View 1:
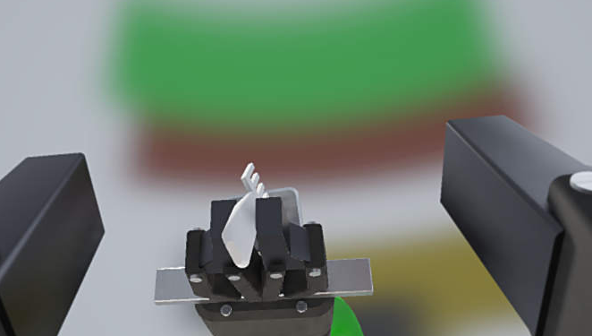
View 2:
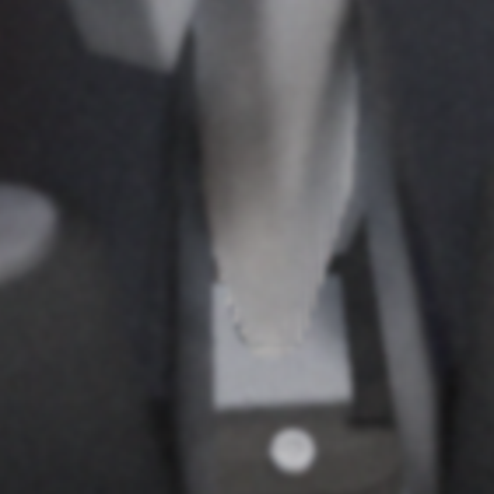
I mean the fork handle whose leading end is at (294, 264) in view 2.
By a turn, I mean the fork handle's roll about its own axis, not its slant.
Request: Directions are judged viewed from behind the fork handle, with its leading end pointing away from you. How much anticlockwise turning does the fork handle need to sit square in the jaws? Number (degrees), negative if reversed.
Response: +23
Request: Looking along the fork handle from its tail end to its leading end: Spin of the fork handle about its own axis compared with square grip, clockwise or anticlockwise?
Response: clockwise
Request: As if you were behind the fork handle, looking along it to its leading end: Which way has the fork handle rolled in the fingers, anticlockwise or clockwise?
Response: clockwise
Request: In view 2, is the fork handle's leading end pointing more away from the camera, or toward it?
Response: away
